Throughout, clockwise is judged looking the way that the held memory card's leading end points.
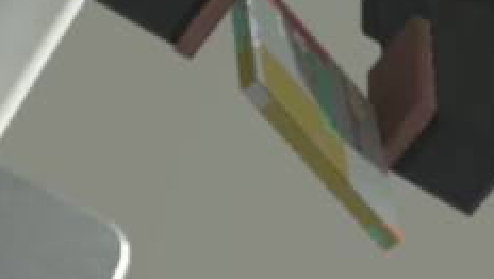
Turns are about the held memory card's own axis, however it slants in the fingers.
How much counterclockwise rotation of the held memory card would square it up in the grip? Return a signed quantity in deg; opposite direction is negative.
-19
